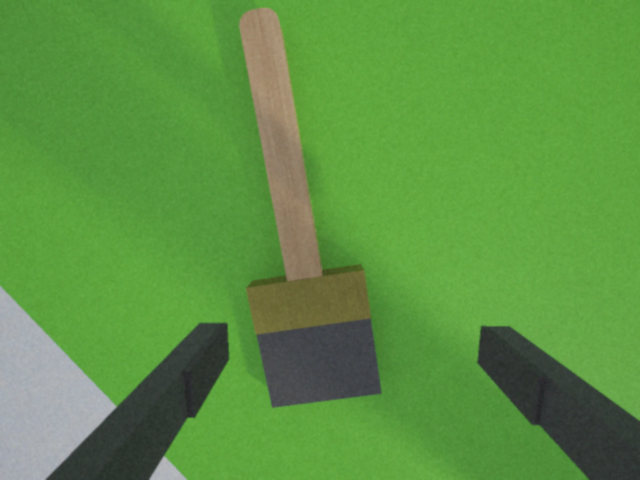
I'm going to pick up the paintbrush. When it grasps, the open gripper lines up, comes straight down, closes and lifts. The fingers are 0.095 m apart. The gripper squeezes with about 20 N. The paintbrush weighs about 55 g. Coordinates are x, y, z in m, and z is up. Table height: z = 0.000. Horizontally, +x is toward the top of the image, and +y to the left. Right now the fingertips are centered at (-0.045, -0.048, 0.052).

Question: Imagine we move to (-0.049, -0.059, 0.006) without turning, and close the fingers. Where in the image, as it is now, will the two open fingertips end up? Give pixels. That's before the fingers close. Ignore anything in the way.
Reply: (277, 303) and (453, 305)

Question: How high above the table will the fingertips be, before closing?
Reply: 0.006 m

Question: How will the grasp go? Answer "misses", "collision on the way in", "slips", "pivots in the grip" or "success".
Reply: collision on the way in
